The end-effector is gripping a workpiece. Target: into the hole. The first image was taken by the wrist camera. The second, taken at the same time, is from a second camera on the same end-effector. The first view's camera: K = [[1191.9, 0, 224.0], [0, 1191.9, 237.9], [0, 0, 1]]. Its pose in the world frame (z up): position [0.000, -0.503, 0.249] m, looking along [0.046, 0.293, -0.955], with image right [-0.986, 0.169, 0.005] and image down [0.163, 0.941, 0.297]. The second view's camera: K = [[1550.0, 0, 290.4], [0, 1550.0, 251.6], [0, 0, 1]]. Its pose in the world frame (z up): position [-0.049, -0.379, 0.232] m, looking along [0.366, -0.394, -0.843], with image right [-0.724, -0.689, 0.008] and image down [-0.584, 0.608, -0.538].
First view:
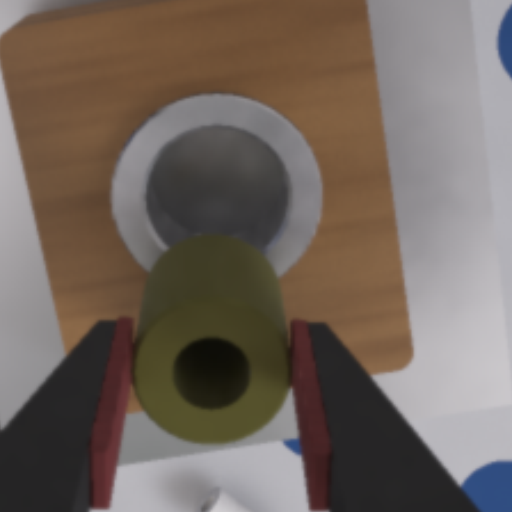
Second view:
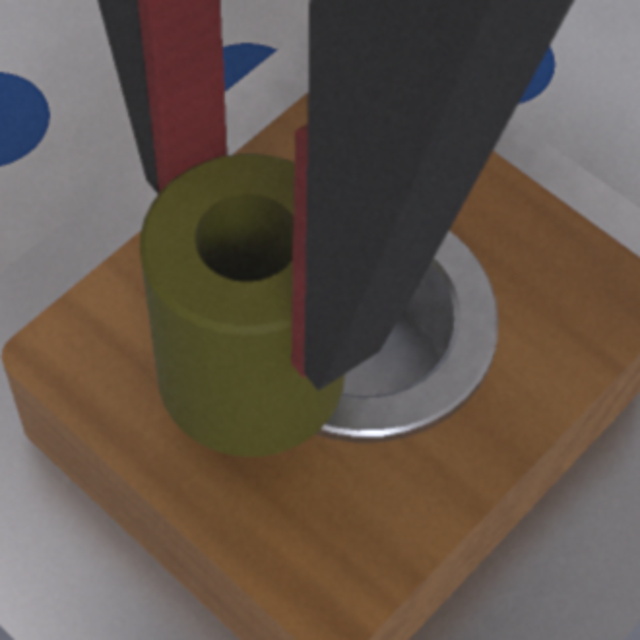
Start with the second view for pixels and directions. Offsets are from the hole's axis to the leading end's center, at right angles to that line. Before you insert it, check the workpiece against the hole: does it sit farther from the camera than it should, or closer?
Closer
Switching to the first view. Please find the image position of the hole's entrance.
[216, 199]
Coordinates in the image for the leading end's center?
[212, 300]
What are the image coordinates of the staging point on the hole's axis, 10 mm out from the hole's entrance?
[216, 217]
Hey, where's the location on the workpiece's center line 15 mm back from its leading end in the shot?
[212, 335]
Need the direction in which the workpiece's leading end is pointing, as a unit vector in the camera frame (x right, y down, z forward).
[0.00, -0.30, 0.95]
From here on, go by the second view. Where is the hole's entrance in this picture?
[362, 310]
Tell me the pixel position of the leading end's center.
[251, 371]
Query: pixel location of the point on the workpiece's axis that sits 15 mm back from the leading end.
[249, 305]
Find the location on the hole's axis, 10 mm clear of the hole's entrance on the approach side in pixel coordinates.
[366, 267]
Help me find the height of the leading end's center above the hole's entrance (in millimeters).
1.5
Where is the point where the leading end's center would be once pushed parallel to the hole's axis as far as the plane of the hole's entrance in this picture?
[251, 377]
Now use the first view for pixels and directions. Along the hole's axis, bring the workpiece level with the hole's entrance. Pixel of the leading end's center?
[212, 297]
